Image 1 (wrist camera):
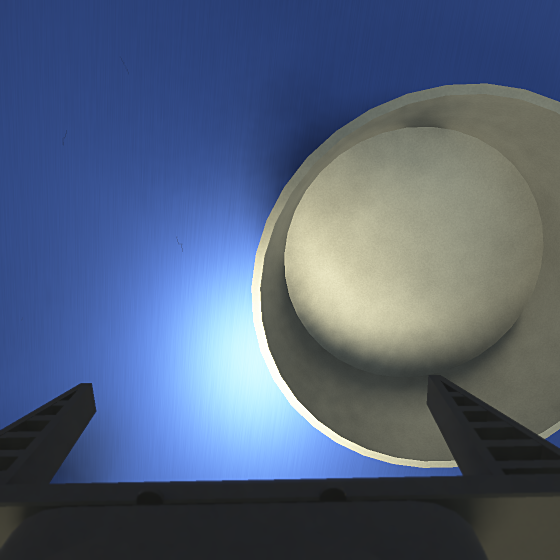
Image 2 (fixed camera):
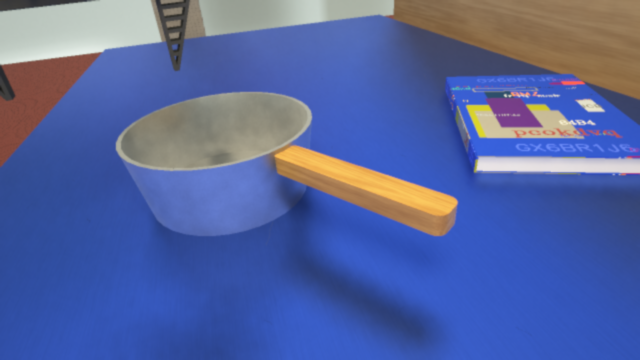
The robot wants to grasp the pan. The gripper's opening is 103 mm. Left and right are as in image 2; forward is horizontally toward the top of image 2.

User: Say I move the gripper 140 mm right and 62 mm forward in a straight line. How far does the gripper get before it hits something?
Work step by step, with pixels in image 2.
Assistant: Path of the gripper's tip: [98, 82] to [301, 48]
Height above the table: 118 mm to 118 mm
Nothing is in the way.
Answer: All the way
